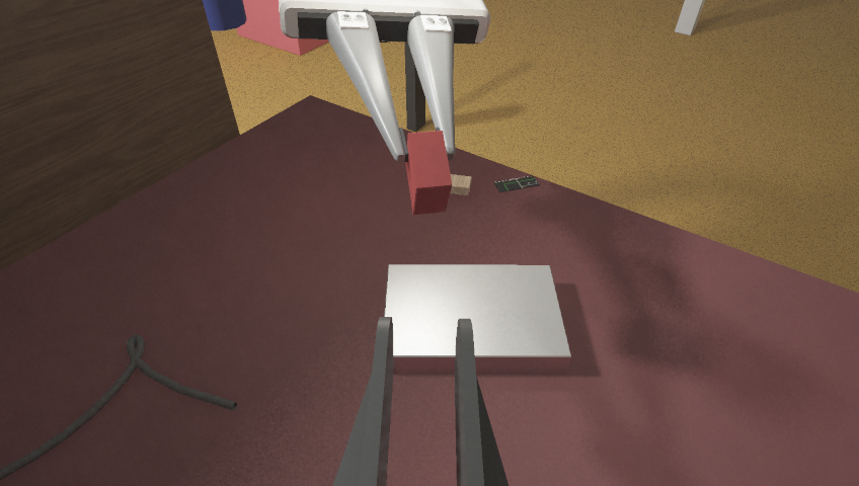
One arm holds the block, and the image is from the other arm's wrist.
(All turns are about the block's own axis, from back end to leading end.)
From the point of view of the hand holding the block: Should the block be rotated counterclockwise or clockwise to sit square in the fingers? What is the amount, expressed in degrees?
7 deg counterclockwise
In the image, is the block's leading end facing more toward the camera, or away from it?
toward
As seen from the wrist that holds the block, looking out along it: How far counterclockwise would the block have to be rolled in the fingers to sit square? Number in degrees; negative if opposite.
7
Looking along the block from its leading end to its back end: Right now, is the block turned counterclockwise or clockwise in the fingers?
counterclockwise
